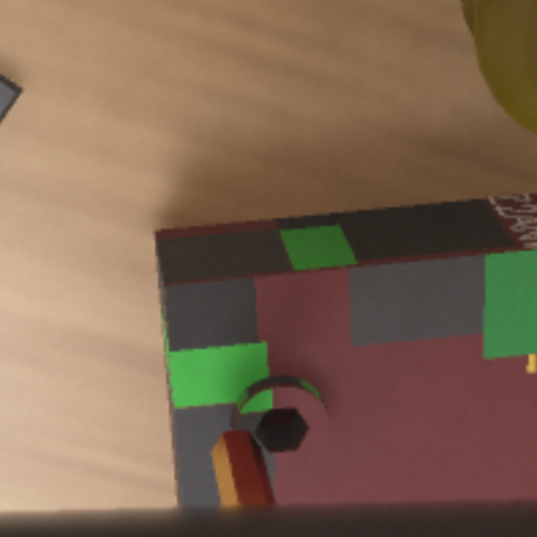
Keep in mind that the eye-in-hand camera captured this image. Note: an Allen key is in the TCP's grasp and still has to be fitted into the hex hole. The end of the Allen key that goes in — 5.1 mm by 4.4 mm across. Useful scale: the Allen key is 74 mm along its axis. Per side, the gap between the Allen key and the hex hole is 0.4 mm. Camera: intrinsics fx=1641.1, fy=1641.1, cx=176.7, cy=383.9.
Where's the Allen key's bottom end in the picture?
[236, 448]
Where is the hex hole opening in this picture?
[281, 430]
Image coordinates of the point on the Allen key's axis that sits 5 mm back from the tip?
[241, 472]
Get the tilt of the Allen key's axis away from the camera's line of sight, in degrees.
28.8 deg
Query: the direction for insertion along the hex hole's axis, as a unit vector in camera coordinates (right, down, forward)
[-0.08, -0.43, 0.90]
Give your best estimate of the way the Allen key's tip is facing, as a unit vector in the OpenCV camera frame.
[-0.08, -0.43, 0.90]
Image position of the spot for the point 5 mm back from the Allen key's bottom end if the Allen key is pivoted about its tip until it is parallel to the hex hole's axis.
[241, 472]
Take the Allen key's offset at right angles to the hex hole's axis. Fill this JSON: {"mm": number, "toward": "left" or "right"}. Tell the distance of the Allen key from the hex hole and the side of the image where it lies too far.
{"mm": 5.0, "toward": "left"}
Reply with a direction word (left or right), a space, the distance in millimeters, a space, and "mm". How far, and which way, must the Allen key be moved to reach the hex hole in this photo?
right 5.0 mm
